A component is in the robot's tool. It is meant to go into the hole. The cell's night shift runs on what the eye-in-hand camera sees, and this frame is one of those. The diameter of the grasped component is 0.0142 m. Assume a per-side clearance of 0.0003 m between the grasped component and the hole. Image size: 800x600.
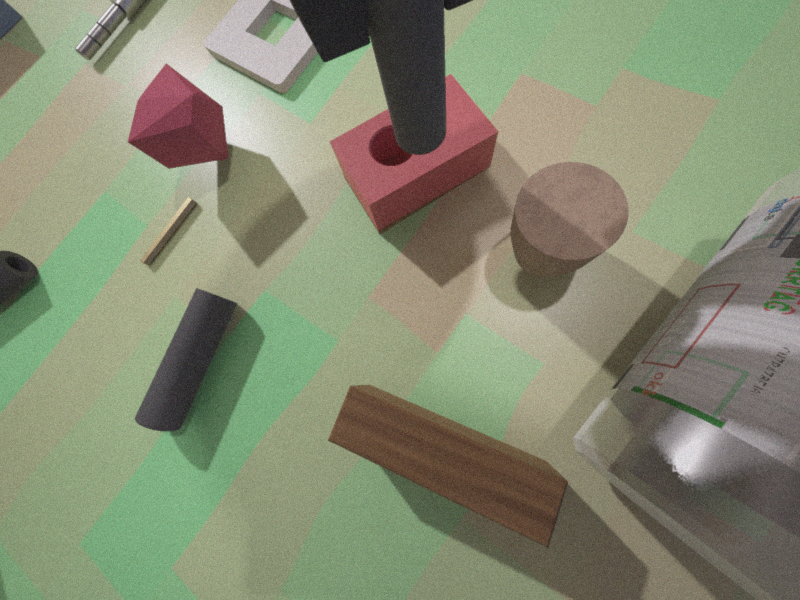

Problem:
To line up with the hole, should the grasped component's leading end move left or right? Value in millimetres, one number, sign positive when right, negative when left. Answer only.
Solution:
-8.7
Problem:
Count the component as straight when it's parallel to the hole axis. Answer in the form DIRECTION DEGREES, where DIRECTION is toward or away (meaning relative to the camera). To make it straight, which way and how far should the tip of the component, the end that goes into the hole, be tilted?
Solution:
toward 5
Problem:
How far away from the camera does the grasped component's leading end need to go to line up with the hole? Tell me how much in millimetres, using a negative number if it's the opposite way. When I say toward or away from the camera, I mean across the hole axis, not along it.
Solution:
8.3
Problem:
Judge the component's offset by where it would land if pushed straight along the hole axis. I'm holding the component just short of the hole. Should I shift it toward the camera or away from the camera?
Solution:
I should shift it away from the camera.
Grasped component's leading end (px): [420, 131]
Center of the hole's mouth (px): [392, 145]
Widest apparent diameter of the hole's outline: 46 px
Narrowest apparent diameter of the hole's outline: 38 px
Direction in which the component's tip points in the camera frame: [0.14, 0.16, 0.98]
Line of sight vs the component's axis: 35°
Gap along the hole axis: 14.0 mm
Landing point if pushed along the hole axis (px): [422, 163]
